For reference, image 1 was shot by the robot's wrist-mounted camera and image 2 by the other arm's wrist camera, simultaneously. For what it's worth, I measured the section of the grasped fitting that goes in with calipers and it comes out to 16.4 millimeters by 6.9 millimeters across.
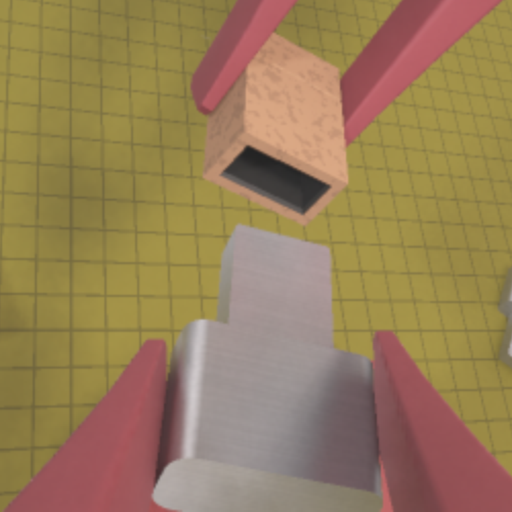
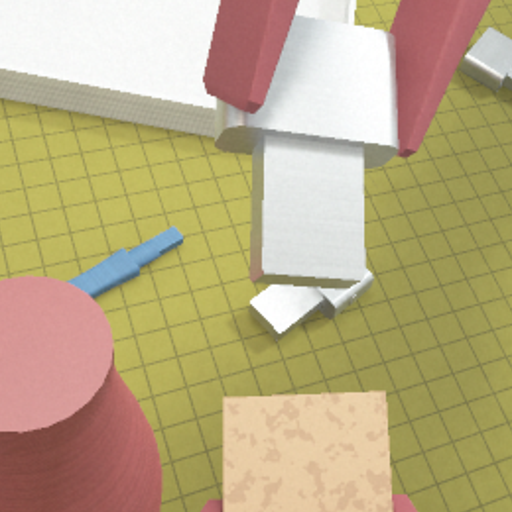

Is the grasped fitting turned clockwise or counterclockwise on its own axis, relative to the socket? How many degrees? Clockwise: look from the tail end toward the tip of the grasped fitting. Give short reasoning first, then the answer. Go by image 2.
Across its tip, its midline runs from (258, 278) to (354, 285)
Matched to the socket, that would run from (256, 281) to (357, 282)
So it's rolled about 15° counterclockwise
Final answer: 15° counterclockwise
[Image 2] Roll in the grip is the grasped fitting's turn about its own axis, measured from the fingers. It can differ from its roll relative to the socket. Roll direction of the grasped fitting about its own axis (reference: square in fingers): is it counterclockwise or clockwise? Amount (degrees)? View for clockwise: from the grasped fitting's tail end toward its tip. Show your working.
Across its tip, its midline runs from (258, 278) to (354, 285)
Square in the fingers, that would run from (266, 274) to (345, 288)
So it's rolled about 21° clockwise
Final answer: 21° clockwise
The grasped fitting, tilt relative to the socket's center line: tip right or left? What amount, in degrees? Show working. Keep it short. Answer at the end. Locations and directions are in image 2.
Tip at (307, 281)
30 mm back along its center line: (307, 103)
If it were straight, that would be at (301, 104)
The difference has a component of 6.3 px right
At about 6.09 px/mm, that's 6.3 / 6.09 = 1.0 mm
Its tail end leans asin(1.0 / 30) = 2° that way, so its tip points left
Final answer: 2° left
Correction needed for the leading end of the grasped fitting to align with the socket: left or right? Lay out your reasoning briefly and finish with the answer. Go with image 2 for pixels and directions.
Tip at (307, 281), socket at (302, 400)
Gap along the axis ≈ 17.6 mm
Pushed straight in, it lands at (311, 398)
Its miss has a component of 8.3 px right
Scale that way ≈ 6.8 px/mm
Offset = 8.3 / 6.8 = 1.2 mm
Final answer: left
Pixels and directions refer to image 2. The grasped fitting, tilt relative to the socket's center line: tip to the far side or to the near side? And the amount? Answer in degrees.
1° to the far side
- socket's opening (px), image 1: (276, 180)
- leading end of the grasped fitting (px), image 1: (276, 248)
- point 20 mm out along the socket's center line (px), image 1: (276, 268)
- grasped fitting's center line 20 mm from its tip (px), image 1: (273, 350)
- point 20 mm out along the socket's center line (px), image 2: (299, 269)
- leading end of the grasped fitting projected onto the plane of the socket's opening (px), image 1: (276, 173)
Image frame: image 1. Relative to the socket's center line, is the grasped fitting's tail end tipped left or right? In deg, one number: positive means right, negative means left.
-1
